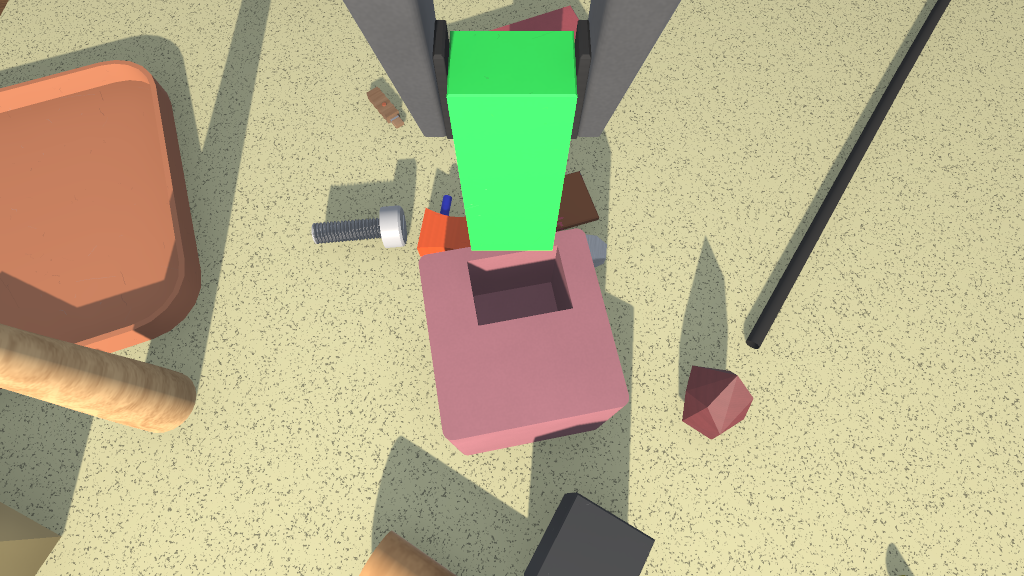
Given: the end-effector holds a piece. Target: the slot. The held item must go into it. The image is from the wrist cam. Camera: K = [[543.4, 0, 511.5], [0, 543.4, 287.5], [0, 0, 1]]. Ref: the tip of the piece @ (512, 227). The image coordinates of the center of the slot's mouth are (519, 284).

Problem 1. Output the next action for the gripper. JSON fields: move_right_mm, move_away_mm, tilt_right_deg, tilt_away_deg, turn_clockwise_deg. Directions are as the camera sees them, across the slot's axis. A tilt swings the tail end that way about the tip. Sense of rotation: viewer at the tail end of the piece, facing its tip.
{"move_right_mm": 2.6, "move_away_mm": -12.5, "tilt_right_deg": 0, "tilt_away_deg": 0, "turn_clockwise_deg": -11}

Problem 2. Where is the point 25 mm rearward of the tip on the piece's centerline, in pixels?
(512, 184)

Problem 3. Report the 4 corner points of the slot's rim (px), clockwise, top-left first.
(466, 261), (557, 245), (573, 308), (478, 325)

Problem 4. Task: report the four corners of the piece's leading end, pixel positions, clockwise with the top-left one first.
(473, 204), (550, 204), (552, 251), (471, 251)

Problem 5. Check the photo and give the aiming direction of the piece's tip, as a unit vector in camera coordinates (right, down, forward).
[0.00, 0.36, 0.93]

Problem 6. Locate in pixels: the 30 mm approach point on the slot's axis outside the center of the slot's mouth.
(520, 246)

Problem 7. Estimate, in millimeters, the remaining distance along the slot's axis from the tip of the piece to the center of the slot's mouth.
17.9 mm

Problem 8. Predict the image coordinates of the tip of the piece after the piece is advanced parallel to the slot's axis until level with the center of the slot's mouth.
(512, 251)
